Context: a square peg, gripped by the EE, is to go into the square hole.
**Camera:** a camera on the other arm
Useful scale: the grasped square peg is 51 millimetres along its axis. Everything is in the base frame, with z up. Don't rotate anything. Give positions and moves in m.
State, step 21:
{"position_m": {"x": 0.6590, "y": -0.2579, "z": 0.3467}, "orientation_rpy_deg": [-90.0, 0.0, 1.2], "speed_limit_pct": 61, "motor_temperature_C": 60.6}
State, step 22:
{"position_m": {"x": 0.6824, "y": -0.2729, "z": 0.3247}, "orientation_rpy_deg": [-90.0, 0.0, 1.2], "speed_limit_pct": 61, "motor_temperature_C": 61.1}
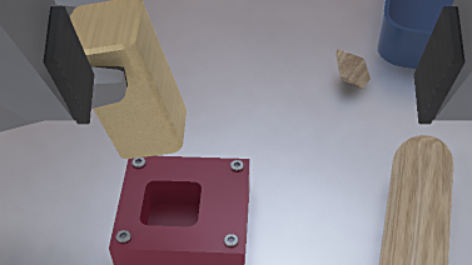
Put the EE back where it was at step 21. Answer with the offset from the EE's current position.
{"x": -0.0234, "y": 0.0150, "z": 0.0220}
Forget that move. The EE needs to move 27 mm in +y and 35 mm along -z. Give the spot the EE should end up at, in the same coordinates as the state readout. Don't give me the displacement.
{"x": 0.6824, "y": -0.2459, "z": 0.2897}
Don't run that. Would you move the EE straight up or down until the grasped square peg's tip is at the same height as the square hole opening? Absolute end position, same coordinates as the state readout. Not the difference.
{"x": 0.6824, "y": -0.2729, "z": 0.2772}
